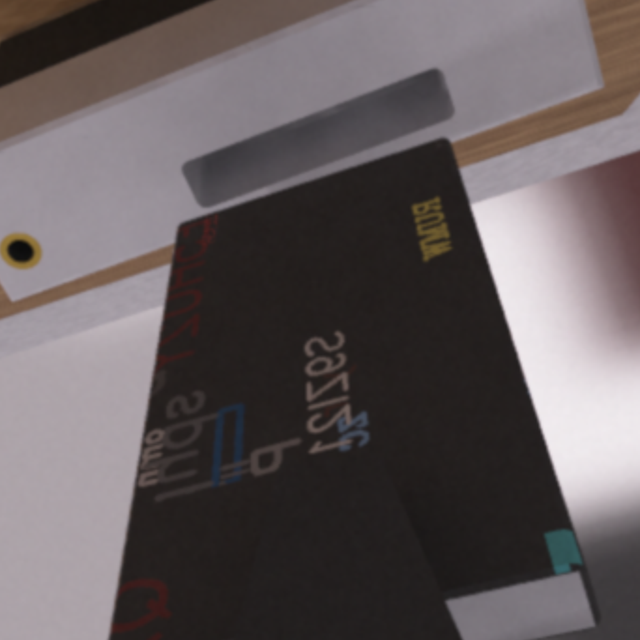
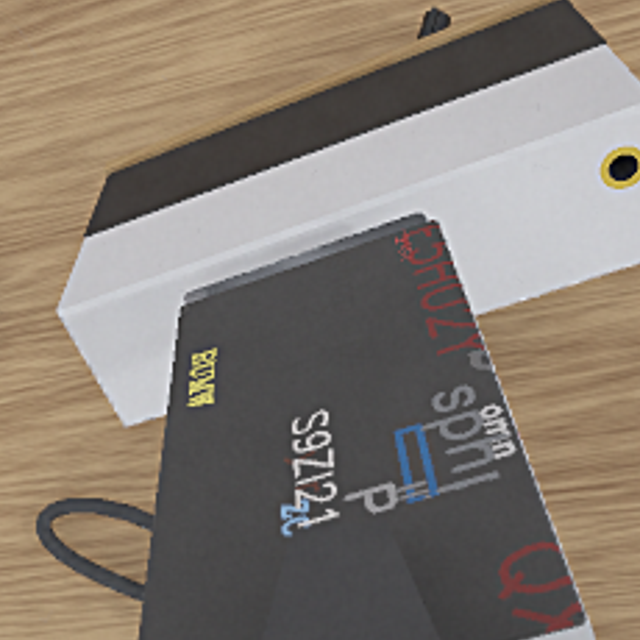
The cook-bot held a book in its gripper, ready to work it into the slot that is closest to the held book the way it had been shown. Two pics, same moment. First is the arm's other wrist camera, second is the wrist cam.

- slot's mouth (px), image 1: (315, 140)
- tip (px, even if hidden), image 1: (316, 203)
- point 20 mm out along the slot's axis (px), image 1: (321, 178)
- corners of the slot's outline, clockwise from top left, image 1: (178, 164), (440, 65), (457, 116), (200, 210)
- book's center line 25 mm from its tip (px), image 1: (320, 261)
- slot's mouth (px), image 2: (308, 275)
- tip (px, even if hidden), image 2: (312, 284)
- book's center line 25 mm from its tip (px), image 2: (318, 339)
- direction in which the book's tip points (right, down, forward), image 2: [0.00, -0.54, 0.84]
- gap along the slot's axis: 17.8 mm
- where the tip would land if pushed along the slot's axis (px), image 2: (311, 250)
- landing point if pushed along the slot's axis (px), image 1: (312, 168)
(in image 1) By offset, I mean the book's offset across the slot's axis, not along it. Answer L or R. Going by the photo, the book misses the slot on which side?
L
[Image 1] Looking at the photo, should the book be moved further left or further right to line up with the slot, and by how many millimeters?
Further right, 1.9 mm
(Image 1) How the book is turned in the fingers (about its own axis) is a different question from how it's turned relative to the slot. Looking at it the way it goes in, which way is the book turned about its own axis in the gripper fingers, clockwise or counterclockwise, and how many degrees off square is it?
15° counterclockwise
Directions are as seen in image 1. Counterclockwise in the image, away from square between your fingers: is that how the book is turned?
Yes
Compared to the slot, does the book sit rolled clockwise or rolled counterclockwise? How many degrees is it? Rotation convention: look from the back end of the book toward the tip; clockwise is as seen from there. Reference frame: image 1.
1° clockwise
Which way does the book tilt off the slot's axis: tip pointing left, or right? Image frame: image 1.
right
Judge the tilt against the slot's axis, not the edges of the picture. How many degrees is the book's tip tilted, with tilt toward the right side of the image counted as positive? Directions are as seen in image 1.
2°
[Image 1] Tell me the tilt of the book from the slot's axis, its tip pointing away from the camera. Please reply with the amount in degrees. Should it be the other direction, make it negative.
0
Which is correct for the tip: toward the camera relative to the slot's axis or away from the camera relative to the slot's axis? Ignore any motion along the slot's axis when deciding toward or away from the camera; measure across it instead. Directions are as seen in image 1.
away
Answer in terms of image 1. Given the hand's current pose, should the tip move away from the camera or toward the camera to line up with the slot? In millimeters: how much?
7.0 mm toward
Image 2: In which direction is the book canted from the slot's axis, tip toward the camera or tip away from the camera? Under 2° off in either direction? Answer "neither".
neither
